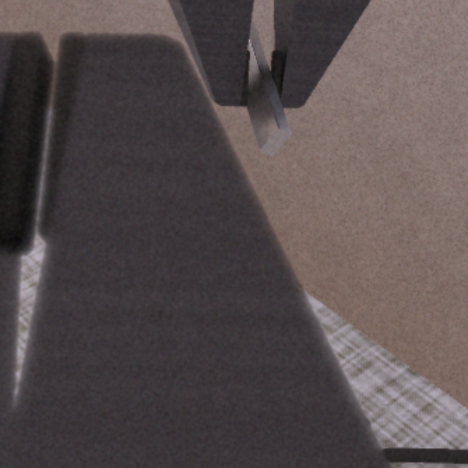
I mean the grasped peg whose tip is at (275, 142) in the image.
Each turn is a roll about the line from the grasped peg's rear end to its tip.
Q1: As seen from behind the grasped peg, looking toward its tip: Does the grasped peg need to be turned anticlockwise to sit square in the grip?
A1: no
